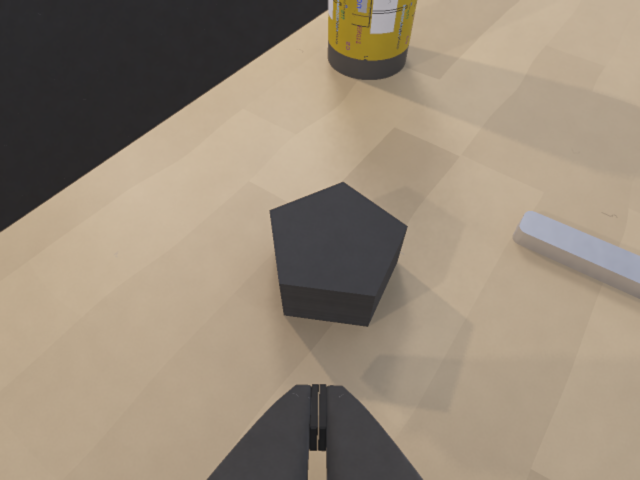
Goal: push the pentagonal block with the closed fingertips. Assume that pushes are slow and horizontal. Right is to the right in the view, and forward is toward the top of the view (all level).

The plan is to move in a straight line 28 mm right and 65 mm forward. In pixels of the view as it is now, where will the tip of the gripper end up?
(381, 242)

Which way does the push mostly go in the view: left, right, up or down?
up

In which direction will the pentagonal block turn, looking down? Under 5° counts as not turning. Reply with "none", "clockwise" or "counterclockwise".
counterclockwise

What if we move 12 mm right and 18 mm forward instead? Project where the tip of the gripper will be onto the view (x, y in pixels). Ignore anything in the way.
(350, 343)

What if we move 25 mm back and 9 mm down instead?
(318, 479)

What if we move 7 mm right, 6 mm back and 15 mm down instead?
(338, 422)

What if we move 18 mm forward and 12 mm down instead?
(318, 354)

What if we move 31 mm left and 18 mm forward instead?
(237, 345)

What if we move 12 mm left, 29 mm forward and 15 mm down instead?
(291, 333)
